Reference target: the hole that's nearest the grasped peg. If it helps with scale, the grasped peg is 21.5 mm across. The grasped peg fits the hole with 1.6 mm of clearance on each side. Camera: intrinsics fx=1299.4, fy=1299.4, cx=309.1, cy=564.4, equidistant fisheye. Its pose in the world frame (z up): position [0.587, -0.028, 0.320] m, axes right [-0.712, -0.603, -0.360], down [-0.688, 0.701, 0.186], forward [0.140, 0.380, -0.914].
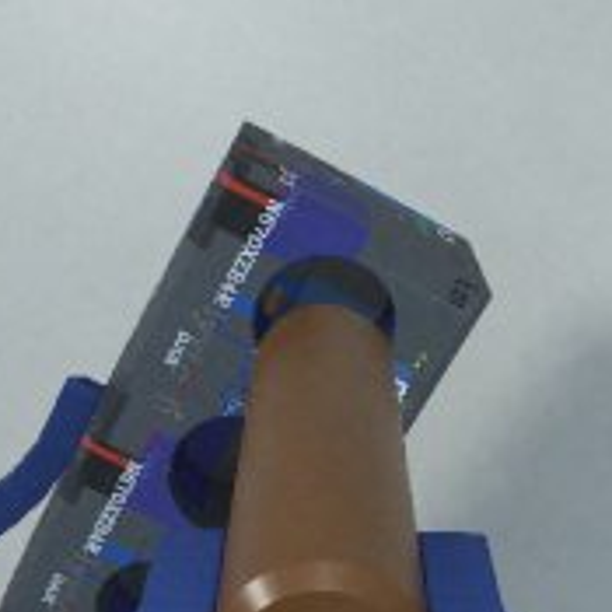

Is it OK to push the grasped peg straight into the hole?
Yes. It's lined up and straight, so guide it straight in.

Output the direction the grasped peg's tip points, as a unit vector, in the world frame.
[0.44, 0.00, -0.90]

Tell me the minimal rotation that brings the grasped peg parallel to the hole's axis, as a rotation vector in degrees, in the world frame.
[0, 0, 0]

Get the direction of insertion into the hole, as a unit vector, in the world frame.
[0.44, 0.00, -0.90]
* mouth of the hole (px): (324,324)
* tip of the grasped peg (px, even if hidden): (323,366)
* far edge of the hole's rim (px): (323,391)
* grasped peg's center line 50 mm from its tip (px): (322,503)
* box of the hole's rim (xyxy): [252, 255, 395, 390]
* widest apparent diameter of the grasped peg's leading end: 112 px
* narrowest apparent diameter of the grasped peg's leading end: 105 px
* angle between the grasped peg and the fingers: 0 deg
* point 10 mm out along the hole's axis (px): (324,342)
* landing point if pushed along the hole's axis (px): (324,324)
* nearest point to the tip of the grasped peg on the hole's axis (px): (323,366)
